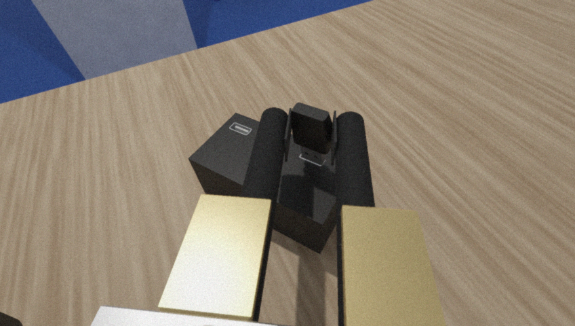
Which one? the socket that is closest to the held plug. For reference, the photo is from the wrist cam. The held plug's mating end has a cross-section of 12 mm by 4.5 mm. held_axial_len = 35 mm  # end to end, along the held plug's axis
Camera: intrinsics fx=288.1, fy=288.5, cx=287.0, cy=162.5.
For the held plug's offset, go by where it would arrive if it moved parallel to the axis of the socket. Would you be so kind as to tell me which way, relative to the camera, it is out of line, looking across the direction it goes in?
Toward the camera
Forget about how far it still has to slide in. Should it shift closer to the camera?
No
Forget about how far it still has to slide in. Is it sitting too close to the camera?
Yes
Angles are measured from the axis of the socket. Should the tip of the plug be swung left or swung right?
It should be swung left.
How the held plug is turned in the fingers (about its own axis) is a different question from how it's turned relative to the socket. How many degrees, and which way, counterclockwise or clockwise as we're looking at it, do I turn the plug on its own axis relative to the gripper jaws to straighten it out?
24 degrees counterclockwise
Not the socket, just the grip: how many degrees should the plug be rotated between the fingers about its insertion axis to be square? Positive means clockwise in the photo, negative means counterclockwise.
-24°
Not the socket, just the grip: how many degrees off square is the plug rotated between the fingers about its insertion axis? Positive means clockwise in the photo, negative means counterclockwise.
24°
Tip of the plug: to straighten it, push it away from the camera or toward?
Toward
